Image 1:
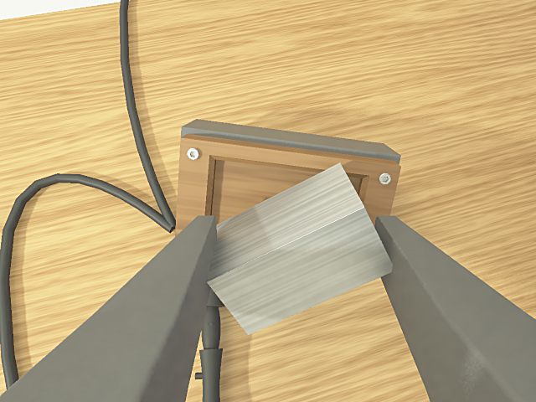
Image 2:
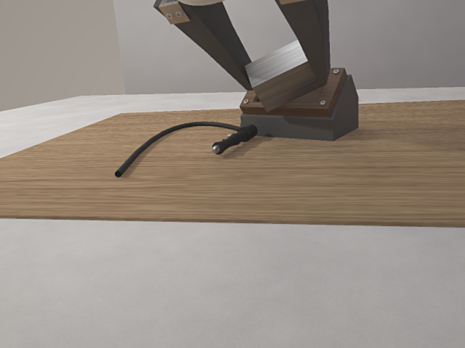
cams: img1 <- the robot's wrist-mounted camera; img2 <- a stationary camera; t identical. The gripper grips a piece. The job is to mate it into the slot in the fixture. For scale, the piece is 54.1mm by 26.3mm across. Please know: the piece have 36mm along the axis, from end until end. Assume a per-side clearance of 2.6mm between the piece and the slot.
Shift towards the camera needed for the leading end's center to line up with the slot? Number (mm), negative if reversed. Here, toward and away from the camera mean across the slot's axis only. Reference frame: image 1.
4.5
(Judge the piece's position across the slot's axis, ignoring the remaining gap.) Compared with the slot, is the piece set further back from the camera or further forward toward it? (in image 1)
Further back
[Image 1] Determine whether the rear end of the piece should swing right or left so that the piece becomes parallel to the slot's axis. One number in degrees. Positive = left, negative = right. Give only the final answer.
3
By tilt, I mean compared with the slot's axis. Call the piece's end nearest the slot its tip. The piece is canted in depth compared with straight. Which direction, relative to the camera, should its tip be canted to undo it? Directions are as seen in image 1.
Away from the camera
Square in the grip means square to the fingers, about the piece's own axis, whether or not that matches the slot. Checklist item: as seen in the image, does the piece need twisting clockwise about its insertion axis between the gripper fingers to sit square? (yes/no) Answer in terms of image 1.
Yes
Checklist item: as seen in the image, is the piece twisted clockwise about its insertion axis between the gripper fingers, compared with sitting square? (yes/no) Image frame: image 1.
No
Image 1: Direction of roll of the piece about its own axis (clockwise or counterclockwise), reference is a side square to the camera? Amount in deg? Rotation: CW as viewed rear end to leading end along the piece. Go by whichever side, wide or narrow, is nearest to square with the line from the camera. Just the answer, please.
19° counterclockwise
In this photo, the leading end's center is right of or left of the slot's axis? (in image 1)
Right
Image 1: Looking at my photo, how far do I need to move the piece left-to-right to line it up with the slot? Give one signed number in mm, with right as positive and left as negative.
-3.1 mm
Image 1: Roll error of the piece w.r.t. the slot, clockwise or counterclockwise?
Counterclockwise
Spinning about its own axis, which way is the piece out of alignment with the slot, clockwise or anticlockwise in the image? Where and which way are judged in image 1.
It's out anticlockwise.
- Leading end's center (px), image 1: [291, 220]
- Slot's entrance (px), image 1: [283, 207]
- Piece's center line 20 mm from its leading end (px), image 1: [296, 248]
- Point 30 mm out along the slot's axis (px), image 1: [283, 237]
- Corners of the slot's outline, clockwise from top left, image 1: [214, 160], [363, 179], [348, 251], [208, 233]
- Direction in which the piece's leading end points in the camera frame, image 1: [-0.04, -0.43, 0.90]
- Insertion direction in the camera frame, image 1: [0.02, -0.29, 0.96]
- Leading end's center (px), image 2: [291, 88]
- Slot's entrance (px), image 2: [290, 87]
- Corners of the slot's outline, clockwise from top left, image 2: [267, 75], [327, 73], [315, 101], [255, 100]
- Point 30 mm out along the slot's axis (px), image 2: [278, 62]
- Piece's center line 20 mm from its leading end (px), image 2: [284, 73]
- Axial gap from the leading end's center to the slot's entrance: 3.1 mm
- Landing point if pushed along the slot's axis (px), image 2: [292, 90]
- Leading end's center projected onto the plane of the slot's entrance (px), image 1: [291, 217]
